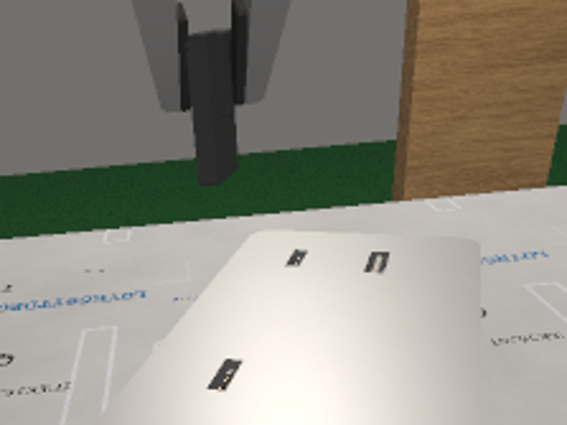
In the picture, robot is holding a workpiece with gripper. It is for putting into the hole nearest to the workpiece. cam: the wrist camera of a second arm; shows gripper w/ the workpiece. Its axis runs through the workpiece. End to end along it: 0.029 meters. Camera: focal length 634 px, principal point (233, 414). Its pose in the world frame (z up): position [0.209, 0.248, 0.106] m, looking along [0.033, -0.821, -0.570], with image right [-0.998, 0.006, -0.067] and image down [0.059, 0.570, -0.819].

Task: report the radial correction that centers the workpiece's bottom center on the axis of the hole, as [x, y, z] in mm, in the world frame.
[2.1, 8.4, 0.0]
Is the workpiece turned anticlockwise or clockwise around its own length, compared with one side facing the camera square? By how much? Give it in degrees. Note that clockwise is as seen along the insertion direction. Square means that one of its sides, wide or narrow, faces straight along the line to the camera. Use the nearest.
20° clockwise
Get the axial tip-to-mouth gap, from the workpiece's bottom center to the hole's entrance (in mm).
47.7
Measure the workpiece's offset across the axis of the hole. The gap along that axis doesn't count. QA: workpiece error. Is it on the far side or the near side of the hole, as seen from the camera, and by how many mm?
Far side, 8.3 mm
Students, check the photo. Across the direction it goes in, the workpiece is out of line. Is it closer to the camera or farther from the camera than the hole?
Farther
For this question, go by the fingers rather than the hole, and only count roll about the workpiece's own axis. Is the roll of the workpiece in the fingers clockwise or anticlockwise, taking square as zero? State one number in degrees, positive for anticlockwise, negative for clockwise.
-29
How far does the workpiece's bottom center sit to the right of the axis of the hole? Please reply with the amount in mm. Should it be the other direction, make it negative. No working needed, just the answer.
2.5
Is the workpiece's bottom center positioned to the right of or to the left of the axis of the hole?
right
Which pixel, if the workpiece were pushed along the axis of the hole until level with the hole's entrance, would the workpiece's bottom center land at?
(233, 357)
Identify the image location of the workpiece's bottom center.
(219, 177)
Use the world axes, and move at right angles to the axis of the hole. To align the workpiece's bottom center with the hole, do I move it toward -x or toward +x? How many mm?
2.1 mm +x
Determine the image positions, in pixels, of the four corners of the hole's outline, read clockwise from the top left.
(225, 358), (243, 360), (225, 390), (206, 388)
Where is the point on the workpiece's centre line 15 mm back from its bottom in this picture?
(213, 106)
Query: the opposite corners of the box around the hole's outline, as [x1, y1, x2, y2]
[206, 358, 243, 390]
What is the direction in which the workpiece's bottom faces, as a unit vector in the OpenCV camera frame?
[0.07, 0.83, 0.55]
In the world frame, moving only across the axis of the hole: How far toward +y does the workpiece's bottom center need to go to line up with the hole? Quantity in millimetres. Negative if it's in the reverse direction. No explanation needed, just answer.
8.4
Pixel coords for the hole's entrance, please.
(225, 374)
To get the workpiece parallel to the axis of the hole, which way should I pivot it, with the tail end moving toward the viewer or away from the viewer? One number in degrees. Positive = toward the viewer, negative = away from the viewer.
1
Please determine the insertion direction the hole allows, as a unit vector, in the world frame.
[0.00, 0.00, -1.00]
